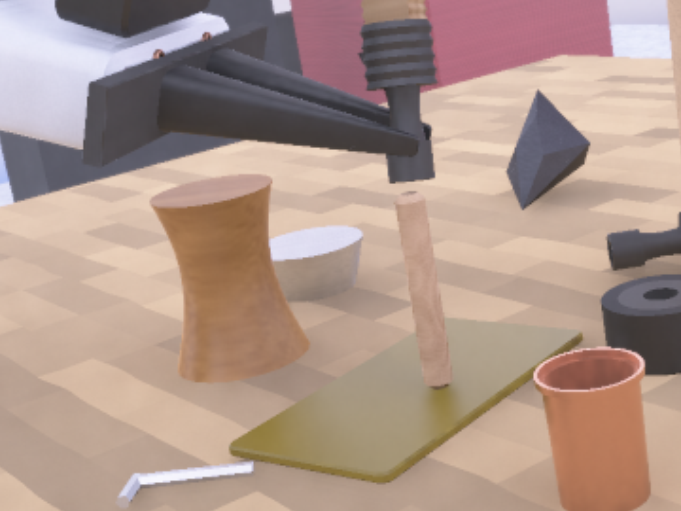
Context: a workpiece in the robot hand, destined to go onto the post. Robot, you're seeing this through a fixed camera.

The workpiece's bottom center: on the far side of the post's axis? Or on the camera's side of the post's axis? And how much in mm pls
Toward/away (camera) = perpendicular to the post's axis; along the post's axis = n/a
Hard to tell from this view: probably between 3.0 mm to the far side and 14.0 mm to the far side. A closer look or another angle would help.
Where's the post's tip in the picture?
(408, 193)
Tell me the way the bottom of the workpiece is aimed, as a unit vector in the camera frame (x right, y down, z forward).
[0.10, 0.99, 0.04]
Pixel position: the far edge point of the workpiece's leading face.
(411, 180)
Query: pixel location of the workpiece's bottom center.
(412, 180)
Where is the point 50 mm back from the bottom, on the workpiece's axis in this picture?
(394, 17)
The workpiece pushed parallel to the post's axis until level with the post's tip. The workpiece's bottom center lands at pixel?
(413, 188)
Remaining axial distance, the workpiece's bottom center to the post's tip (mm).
2.3 mm
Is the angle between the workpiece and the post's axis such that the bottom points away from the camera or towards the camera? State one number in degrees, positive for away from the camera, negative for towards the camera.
-11.4
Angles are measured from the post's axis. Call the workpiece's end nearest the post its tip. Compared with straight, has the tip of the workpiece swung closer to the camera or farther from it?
closer
